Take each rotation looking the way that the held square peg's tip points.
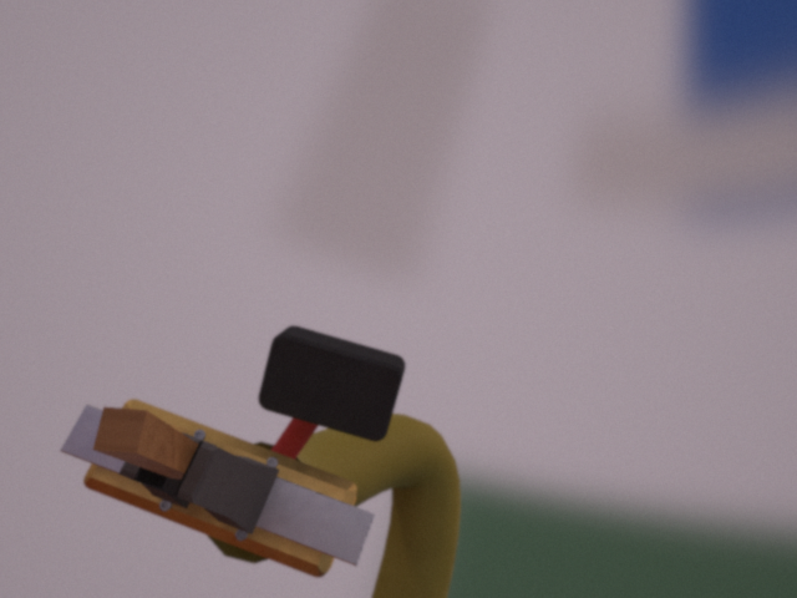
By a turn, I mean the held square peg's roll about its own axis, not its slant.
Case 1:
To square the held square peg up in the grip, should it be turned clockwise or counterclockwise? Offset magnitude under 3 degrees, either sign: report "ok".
counterclockwise
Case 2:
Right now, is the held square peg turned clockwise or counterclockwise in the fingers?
clockwise
